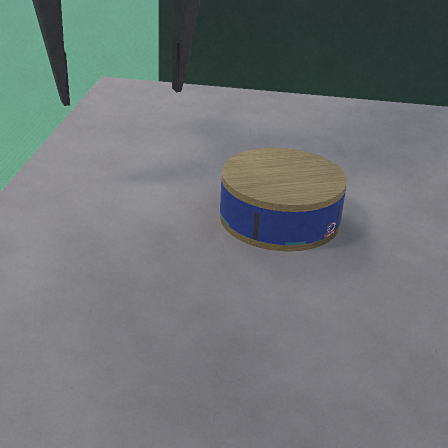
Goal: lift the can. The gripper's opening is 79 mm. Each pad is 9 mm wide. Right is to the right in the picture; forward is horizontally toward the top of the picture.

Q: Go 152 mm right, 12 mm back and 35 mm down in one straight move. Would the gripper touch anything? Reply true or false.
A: true
